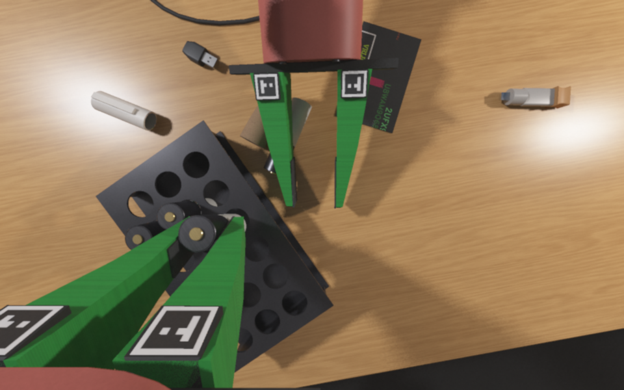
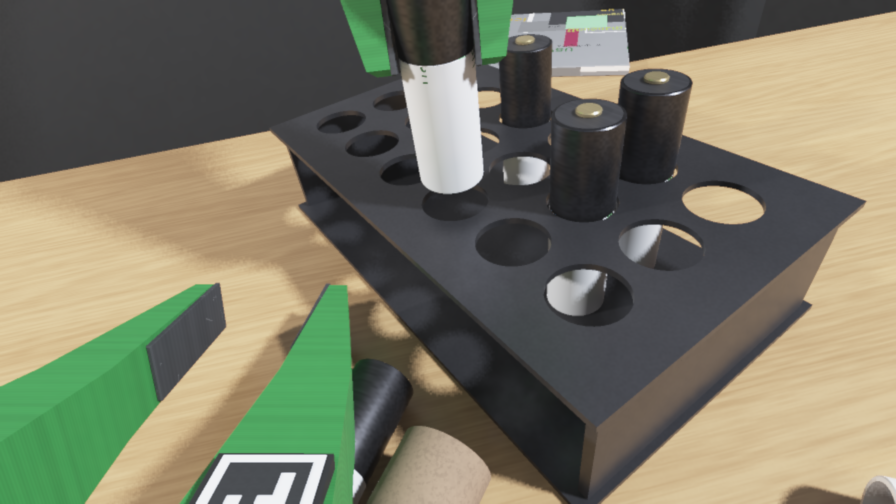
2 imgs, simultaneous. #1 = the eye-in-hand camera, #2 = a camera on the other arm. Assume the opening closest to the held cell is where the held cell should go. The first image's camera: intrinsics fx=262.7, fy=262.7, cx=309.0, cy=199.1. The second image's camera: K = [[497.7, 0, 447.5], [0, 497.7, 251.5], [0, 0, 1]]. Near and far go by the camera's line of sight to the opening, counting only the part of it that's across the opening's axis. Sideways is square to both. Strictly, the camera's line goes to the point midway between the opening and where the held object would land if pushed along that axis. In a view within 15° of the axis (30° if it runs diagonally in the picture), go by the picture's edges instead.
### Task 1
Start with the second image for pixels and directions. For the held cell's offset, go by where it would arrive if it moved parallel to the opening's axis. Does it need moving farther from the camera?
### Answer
No.

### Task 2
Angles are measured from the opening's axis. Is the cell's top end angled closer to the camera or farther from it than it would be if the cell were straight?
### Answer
It's angled closer to the camera.

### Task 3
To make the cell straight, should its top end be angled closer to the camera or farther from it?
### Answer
It should be angled farther from the camera.

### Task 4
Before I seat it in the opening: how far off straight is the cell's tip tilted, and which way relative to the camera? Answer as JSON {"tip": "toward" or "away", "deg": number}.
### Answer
{"tip": "away", "deg": 6}
